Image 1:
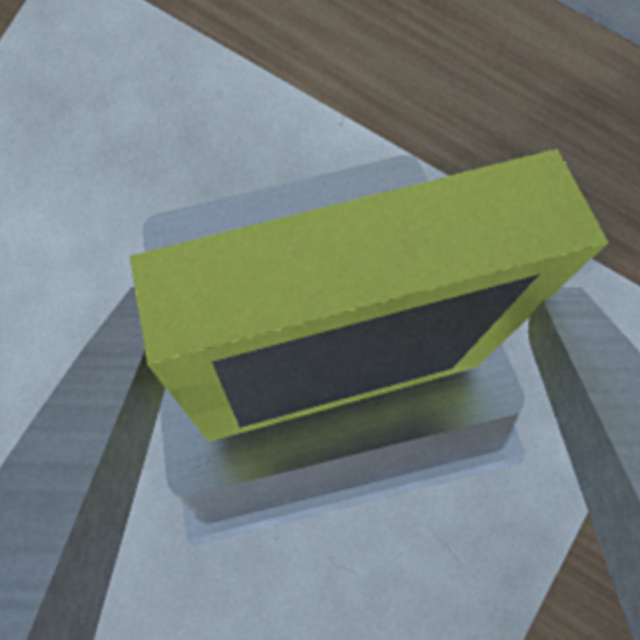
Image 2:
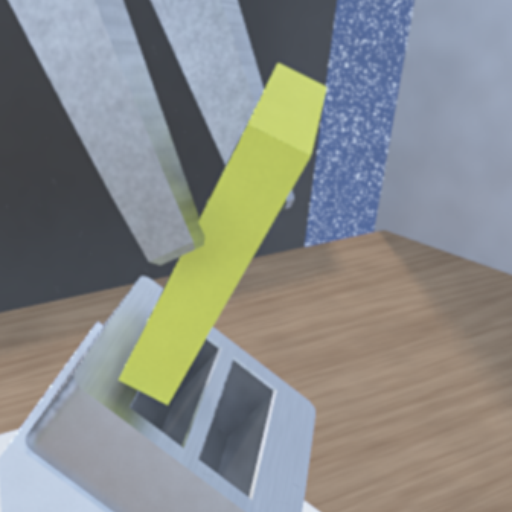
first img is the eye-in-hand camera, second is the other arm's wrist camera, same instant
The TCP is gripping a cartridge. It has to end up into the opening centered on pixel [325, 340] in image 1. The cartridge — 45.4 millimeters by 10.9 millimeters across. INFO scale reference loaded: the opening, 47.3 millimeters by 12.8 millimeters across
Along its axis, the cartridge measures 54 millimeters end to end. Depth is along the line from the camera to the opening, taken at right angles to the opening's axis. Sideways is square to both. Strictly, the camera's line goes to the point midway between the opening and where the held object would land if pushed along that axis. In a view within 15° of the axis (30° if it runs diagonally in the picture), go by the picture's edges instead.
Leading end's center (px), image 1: [335, 370]
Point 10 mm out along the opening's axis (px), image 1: [321, 315]
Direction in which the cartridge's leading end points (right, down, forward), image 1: [0.03, 0.50, 0.86]
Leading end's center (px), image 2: [166, 338]
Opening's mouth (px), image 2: [180, 374]
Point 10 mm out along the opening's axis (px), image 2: [208, 343]
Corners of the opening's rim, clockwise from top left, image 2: [179, 315], [220, 347], [182, 446], [131, 407]
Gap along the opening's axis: 5 mm
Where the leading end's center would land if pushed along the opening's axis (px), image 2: [153, 353]
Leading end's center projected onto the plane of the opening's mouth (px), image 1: [336, 381]
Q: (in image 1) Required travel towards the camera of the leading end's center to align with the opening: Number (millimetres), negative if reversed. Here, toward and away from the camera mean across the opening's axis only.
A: -8
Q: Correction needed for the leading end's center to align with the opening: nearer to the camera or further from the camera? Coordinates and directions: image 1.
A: Further
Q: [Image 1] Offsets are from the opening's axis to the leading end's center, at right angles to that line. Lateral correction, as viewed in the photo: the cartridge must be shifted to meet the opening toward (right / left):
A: Left
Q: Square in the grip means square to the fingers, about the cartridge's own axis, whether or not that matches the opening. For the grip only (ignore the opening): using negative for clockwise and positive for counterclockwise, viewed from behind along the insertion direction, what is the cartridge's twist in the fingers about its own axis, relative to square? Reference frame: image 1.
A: 16.5°
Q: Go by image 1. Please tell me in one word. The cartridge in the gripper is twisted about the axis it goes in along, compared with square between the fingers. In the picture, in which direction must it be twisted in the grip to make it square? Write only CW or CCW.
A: CW
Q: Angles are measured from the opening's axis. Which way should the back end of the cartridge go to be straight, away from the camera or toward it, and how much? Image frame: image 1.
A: Away from the camera, 10.2 degrees.
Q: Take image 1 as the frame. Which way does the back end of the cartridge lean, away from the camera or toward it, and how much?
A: Toward the camera, 10.2 degrees.
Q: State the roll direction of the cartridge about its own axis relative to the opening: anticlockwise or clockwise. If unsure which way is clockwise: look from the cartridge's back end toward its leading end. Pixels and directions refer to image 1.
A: Anticlockwise
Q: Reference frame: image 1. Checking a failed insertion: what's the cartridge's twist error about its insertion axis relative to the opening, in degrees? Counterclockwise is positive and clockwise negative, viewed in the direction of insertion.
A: 2.4°
